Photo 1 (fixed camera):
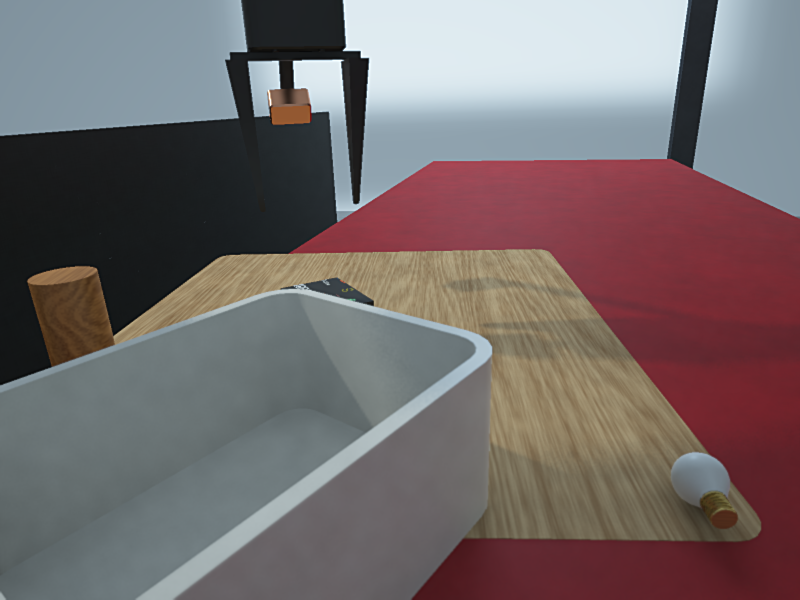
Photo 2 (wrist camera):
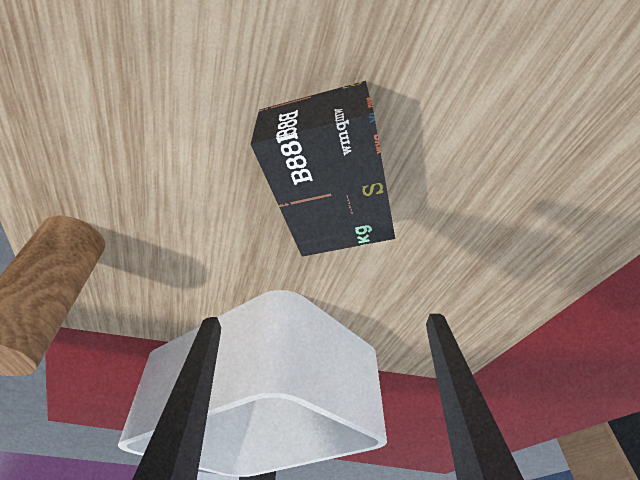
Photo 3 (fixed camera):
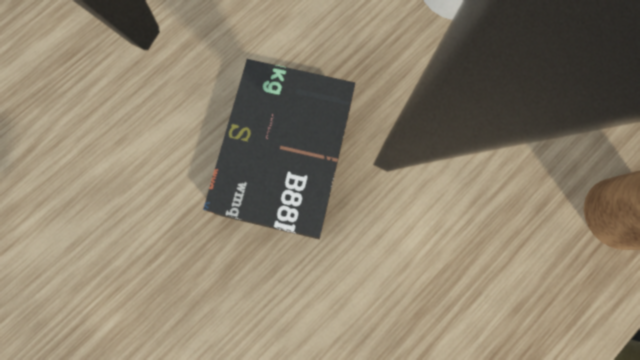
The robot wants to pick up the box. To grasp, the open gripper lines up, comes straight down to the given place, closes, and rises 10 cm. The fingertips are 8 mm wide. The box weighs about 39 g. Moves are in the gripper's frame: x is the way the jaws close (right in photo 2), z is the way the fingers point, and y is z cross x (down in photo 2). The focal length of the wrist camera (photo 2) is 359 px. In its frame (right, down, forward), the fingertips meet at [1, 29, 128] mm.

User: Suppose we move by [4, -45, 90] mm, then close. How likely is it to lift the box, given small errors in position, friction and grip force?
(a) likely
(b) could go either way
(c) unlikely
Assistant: c

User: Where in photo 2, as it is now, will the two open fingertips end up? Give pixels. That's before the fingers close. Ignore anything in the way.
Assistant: [244, 90] and [412, 87]
